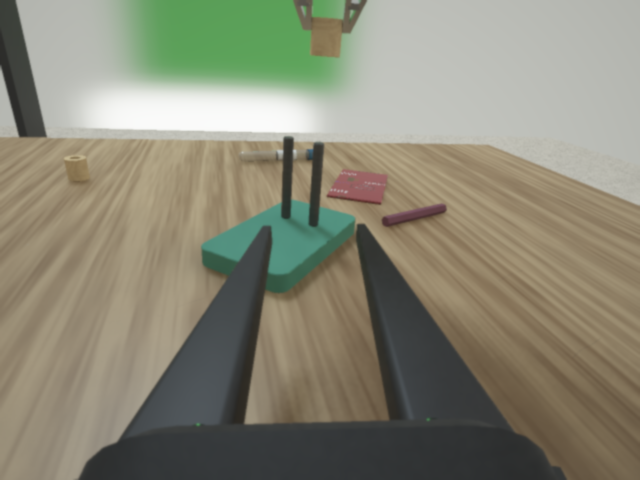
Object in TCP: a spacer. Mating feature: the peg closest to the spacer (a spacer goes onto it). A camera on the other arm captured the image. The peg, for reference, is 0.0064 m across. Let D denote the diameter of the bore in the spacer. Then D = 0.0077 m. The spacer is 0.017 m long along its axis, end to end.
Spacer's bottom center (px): [325, 56]
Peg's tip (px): [319, 142]
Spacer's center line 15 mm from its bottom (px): [327, 23]
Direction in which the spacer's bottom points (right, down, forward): [-0.07, 0.90, 0.44]
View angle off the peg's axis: 77°
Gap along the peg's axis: 44.7 mm
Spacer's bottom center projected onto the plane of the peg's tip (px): [318, 142]
